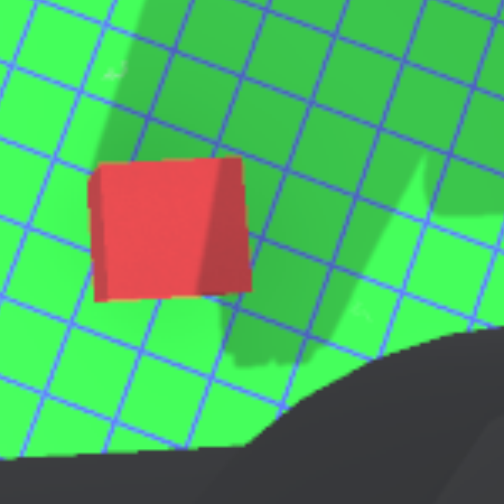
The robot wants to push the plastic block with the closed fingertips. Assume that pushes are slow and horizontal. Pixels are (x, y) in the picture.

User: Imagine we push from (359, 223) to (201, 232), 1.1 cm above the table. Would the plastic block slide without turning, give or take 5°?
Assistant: Yes
